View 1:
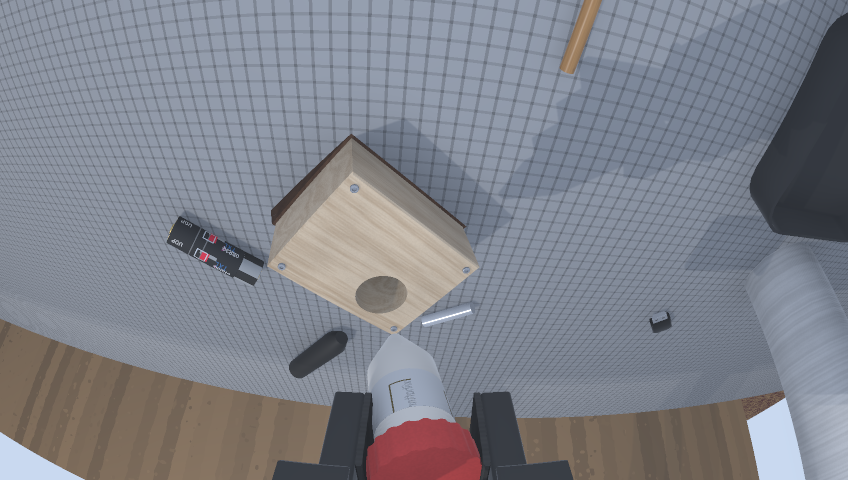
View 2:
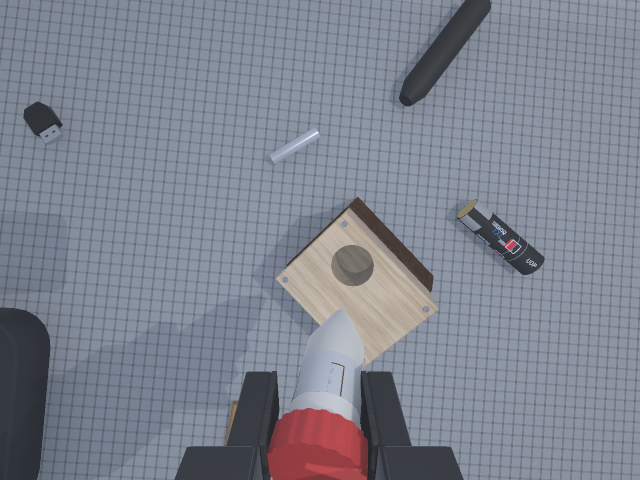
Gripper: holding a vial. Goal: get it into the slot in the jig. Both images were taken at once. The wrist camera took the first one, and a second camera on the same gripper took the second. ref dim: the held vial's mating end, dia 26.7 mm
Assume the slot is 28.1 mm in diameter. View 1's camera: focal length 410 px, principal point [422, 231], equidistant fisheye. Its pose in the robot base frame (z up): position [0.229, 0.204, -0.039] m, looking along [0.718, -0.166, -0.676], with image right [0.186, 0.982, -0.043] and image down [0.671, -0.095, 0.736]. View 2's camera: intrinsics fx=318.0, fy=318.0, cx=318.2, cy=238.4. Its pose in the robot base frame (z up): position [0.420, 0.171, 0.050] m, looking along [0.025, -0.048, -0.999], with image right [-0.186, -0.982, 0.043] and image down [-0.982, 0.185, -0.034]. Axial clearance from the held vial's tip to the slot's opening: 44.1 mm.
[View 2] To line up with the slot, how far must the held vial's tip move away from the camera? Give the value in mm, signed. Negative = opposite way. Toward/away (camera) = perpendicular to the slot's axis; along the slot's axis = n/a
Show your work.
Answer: View 2: leading end at [341, 314], slot at [352, 265]
View 1: leading end at [394, 339], slot at [381, 295]
Let g be the gap along the axis, d the offset away from view 2's camera, and s the offset to the right in view 2
s ≈ 0.7 mm
In view 2 it looks 26.5 mm out along the axis: 0.26 g + 0.97 d - 0.01 s = 26.5
In view 1 it looks 19.9 mm out along the axis: 0.7 g - 0.69 d - 0.17 s = 19.9
Solving: g = 43.9 mm, d = 15.6 mm
Final answer: -15.6
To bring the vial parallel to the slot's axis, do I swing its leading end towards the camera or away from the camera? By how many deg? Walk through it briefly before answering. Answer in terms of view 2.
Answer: Leading end at [341, 314]
50 mm back along its center line: [327, 397]
If it were straight, that would be at [328, 366]
The difference has a component of 33.7 px away from the camera
At about 2.3 px/mm, that's 33.7 / 2.3 = 14.7 mm
Its back end leans asin(14.7 / 50) = 17° that way, so its leading end points towards the camera
Final answer: Away, 17°
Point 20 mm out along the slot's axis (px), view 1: [385, 323]
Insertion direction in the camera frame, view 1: [-0.17, -0.58, 0.80]
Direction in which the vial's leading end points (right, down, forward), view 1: [-0.17, -0.31, 0.94]
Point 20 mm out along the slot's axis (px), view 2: [350, 274]
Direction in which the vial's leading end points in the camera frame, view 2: [0.17, -0.45, 0.88]
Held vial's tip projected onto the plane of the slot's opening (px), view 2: [347, 288]
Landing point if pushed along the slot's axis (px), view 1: [384, 273]
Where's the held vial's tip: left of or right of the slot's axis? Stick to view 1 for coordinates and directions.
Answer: Right
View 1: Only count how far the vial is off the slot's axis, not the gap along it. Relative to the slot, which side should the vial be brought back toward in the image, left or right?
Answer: Left
